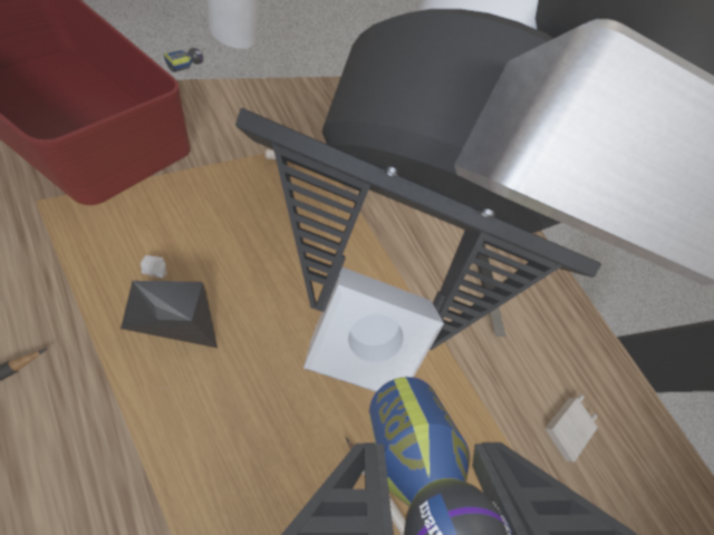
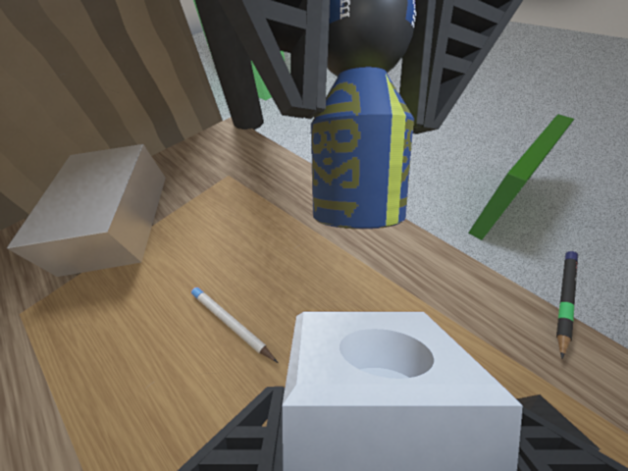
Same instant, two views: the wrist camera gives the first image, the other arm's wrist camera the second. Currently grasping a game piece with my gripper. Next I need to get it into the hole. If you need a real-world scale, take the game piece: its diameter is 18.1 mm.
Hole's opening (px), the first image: (375, 339)
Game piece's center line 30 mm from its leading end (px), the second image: (362, 43)
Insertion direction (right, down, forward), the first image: [-0.01, -0.33, 0.94]
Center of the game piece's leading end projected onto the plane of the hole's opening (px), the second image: (355, 348)
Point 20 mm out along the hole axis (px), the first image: (380, 379)
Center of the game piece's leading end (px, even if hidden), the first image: (403, 407)
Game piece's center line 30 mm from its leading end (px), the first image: (451, 528)
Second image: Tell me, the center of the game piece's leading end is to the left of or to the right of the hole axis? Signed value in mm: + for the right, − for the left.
-5.9
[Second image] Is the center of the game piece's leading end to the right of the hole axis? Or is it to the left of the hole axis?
Left
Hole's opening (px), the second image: (384, 349)
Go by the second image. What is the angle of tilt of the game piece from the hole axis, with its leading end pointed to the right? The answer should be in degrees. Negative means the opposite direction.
-1
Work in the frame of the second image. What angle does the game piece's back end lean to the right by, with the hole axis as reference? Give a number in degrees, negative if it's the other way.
1
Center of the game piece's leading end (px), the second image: (358, 218)
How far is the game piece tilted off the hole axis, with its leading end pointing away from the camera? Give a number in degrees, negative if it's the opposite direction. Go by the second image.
11
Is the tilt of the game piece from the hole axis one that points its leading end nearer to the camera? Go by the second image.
No
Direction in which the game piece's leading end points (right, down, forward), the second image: [0.02, 0.96, 0.28]
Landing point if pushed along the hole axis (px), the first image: (391, 345)
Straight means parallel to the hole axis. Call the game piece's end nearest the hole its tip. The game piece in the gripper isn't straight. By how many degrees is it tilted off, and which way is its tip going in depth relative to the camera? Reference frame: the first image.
8°, tip away from the camera
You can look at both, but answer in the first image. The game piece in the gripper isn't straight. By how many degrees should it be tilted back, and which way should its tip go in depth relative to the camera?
8°, tip toward the camera
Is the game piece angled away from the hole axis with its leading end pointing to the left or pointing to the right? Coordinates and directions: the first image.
Left
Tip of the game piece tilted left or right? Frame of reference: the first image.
Left
